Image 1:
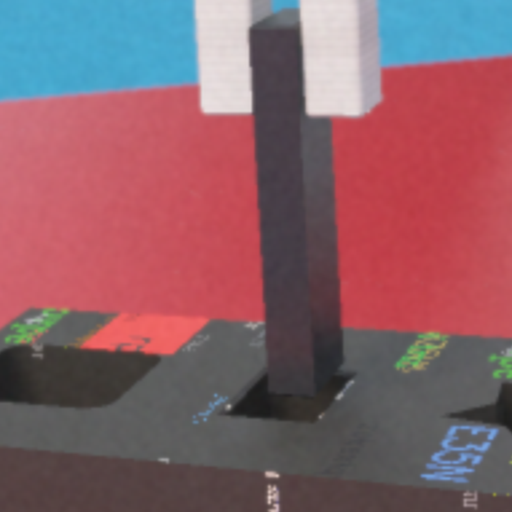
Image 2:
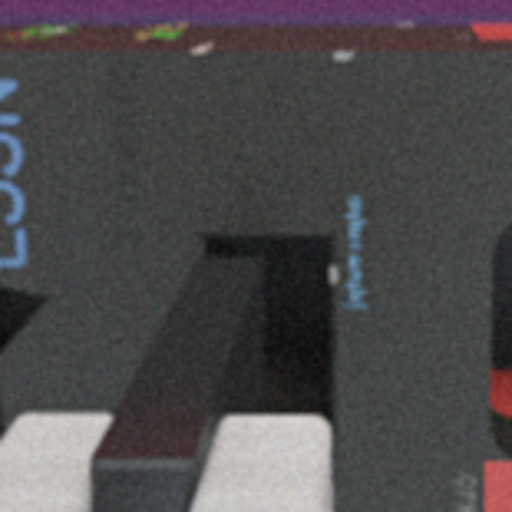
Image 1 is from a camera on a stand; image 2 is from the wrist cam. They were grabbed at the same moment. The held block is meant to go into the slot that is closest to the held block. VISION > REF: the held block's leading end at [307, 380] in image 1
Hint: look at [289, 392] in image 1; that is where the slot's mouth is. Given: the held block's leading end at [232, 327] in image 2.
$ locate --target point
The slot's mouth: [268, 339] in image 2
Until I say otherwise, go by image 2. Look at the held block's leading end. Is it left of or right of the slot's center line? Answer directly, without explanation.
left
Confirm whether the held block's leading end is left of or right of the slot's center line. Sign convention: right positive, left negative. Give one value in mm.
-4
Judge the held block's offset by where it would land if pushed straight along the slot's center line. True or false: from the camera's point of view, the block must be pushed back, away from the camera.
True
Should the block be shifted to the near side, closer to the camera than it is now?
No
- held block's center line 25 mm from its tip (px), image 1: [298, 224]
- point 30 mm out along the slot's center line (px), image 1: [278, 207]
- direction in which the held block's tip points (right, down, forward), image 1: [0.08, 0.99, 0.15]
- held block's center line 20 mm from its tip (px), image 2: [210, 389]
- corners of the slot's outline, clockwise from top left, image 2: [204, 239], [330, 239], [331, 438], [207, 437]
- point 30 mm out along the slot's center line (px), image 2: [241, 439]
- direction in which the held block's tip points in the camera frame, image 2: [0.02, -0.15, 0.99]
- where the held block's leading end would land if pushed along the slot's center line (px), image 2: [235, 319]
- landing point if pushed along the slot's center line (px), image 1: [308, 399]
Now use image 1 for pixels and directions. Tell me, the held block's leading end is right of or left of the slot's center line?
right
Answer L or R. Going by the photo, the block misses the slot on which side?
R
